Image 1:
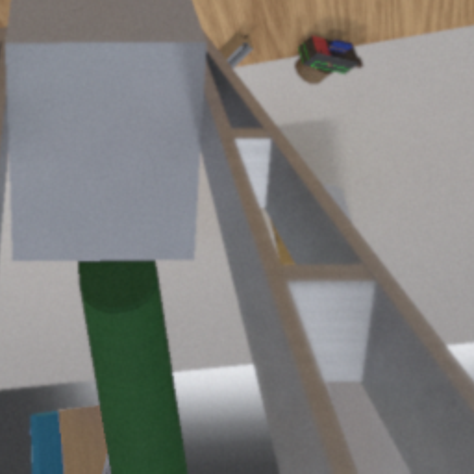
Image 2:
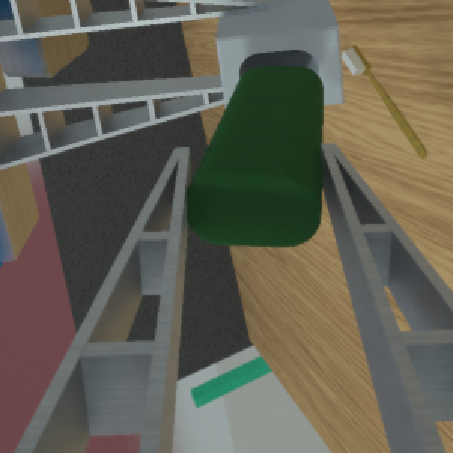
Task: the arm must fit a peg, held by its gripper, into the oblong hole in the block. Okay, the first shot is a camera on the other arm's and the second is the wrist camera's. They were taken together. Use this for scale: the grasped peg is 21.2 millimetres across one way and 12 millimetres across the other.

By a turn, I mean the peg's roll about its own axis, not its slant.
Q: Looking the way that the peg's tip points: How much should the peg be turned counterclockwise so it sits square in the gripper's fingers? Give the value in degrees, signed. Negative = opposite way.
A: -3

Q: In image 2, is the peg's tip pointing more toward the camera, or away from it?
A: away
